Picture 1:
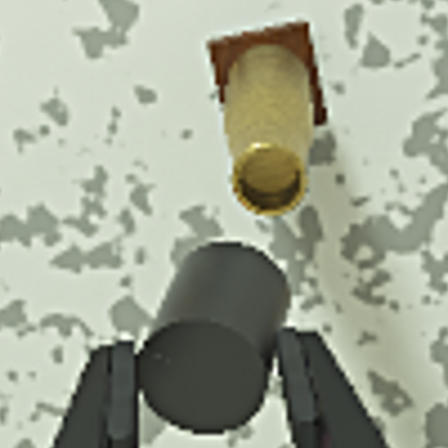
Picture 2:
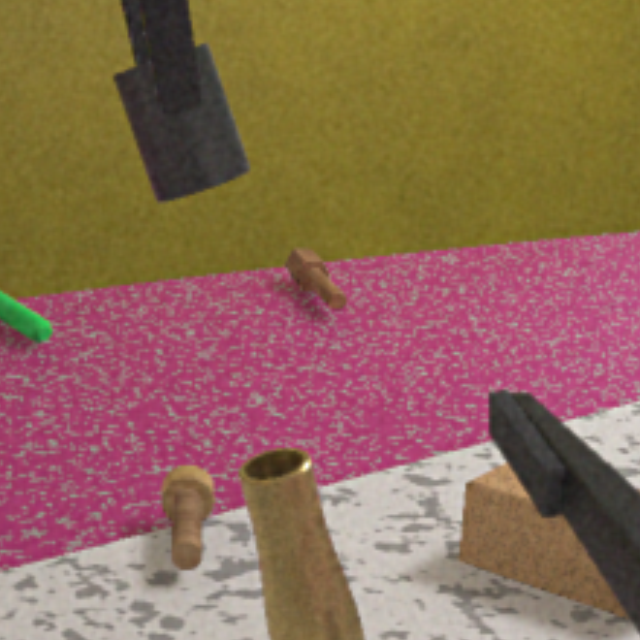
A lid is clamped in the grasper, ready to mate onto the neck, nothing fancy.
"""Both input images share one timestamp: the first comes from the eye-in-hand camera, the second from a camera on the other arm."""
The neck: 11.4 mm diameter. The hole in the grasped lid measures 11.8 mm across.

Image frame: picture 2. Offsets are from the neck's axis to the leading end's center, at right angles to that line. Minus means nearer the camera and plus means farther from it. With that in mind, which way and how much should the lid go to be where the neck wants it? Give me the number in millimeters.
-4.7 mm

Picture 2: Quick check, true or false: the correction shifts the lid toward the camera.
True

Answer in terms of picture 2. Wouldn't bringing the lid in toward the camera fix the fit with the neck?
Yes

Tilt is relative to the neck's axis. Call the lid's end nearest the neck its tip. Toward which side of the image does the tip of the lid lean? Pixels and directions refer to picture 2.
Right

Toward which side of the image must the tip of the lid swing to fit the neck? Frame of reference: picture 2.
Left

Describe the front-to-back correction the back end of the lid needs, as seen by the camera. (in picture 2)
Leaning toward the camera
